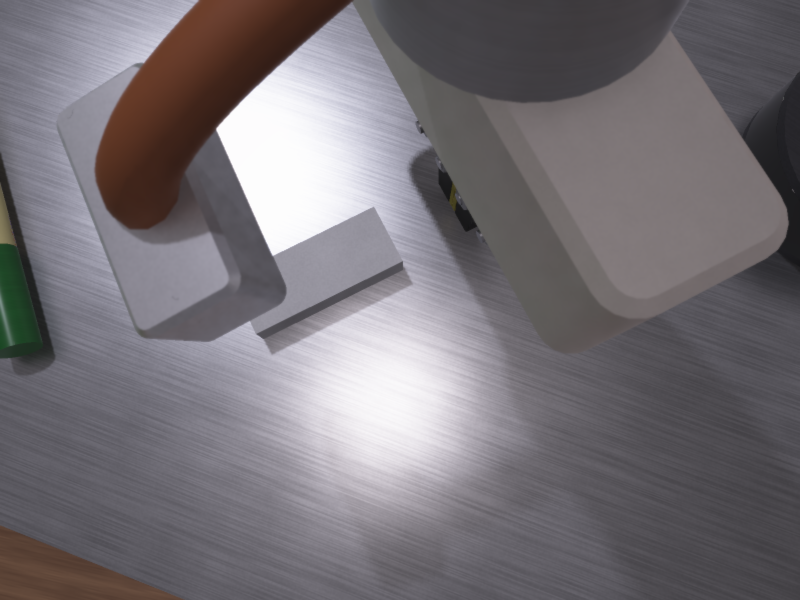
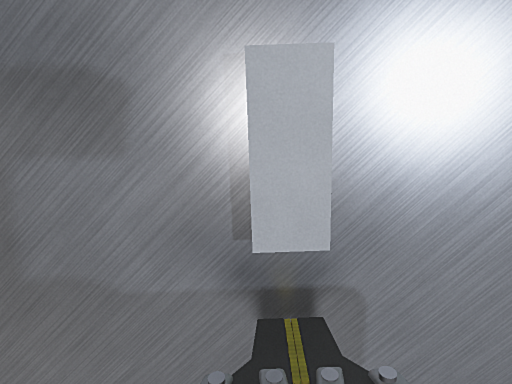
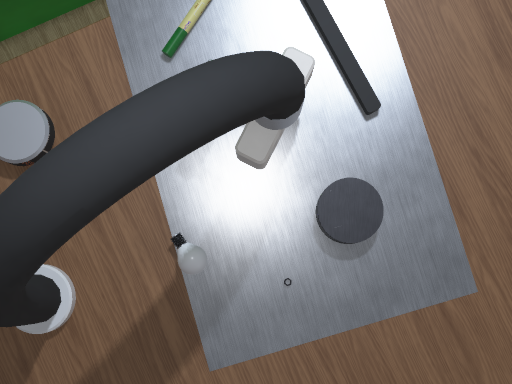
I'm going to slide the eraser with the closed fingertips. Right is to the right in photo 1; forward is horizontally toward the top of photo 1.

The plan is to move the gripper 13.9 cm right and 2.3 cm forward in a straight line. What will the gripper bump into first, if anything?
The can
